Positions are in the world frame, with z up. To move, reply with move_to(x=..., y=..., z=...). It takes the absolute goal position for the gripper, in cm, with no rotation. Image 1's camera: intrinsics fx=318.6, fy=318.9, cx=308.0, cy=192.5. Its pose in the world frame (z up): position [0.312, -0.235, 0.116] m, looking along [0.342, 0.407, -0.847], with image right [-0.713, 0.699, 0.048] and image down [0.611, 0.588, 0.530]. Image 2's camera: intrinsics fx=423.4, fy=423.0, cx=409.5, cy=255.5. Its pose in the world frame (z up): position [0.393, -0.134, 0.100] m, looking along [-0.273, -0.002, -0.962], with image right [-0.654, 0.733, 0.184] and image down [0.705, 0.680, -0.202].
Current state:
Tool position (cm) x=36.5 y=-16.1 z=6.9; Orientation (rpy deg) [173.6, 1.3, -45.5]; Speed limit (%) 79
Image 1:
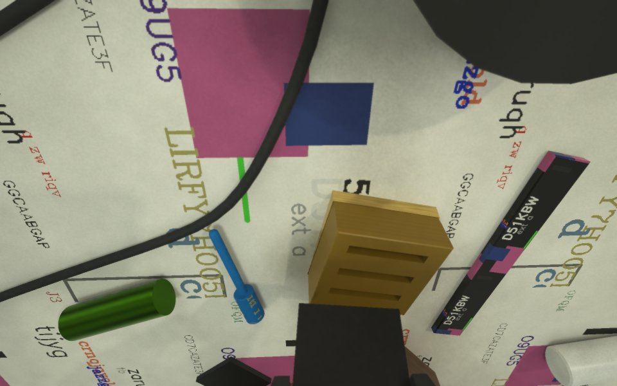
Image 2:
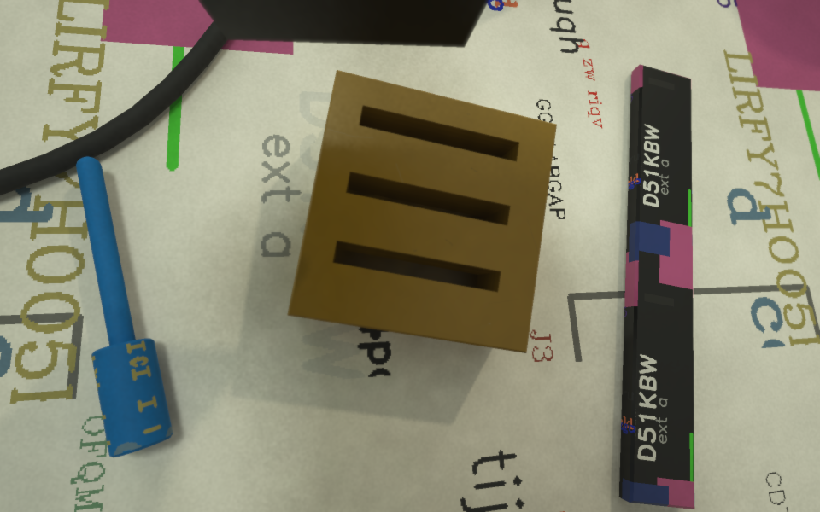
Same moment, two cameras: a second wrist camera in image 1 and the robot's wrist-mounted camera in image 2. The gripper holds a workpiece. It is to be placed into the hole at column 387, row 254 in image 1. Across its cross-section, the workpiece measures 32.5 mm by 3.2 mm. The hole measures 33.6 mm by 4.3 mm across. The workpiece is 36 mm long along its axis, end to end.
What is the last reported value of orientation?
[173.6, 1.3, -45.5]
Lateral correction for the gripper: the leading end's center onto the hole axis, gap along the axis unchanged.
move_to(x=35.4, y=-14.4, z=6.9)
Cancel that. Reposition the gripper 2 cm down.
move_to(x=36.5, y=-16.1, z=4.9)
